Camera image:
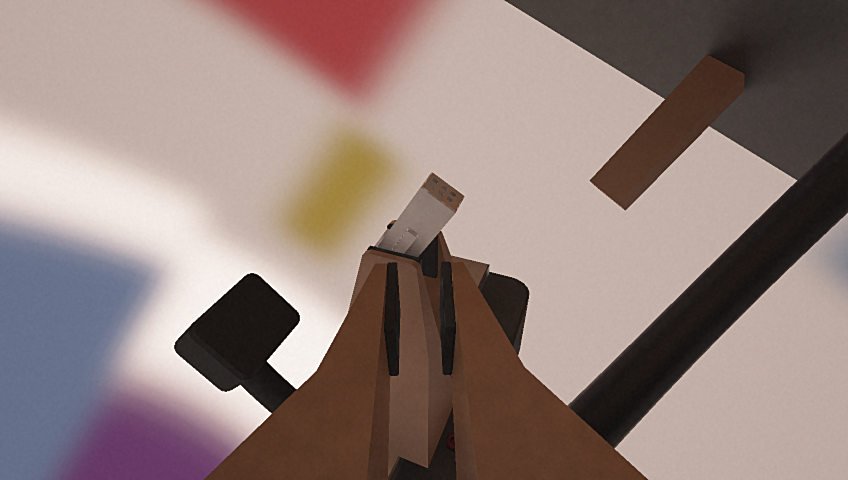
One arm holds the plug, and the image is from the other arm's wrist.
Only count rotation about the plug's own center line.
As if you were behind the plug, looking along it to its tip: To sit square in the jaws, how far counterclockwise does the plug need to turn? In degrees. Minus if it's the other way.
3
